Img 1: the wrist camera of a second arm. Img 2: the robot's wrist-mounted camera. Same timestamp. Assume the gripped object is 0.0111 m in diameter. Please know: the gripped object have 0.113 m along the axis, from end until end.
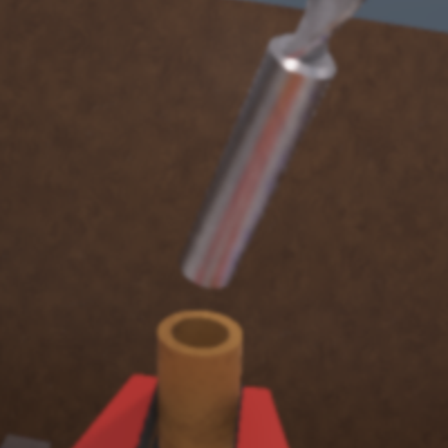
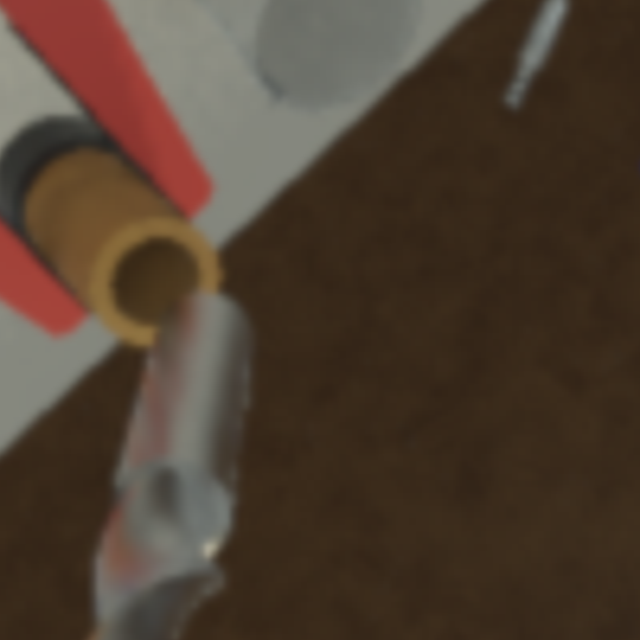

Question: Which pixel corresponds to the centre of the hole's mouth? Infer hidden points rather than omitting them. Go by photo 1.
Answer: (200, 332)
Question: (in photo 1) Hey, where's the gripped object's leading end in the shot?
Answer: (205, 269)
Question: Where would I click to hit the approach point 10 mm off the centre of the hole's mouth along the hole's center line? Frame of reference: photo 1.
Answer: (201, 288)
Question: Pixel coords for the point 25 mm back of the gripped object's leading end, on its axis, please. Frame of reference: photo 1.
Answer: (248, 173)
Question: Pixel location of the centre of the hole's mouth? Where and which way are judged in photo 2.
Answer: (155, 282)
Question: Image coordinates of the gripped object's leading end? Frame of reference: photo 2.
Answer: (205, 334)
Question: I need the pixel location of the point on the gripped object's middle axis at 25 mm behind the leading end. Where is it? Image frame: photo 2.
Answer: (189, 415)
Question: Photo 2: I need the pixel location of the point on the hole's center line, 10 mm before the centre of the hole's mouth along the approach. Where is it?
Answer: (183, 310)
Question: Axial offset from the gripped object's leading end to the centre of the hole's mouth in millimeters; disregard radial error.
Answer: 12.5 mm
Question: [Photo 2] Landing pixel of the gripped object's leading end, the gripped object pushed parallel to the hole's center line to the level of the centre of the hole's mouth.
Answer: (169, 299)
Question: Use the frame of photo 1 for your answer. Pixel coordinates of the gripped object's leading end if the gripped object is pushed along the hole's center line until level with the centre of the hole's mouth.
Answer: (202, 324)
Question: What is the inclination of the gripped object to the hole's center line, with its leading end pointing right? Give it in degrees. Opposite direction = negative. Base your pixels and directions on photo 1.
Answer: -15
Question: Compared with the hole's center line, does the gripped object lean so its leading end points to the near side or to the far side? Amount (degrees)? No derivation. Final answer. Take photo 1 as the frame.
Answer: 18° to the far side
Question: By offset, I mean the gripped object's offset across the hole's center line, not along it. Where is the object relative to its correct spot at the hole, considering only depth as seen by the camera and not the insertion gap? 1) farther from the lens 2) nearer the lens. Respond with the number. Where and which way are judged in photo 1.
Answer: 1
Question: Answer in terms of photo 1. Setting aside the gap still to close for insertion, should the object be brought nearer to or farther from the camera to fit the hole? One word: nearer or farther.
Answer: nearer
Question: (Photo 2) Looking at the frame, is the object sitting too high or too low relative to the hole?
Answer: Too low
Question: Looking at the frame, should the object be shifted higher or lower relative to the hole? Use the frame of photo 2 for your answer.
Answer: Higher
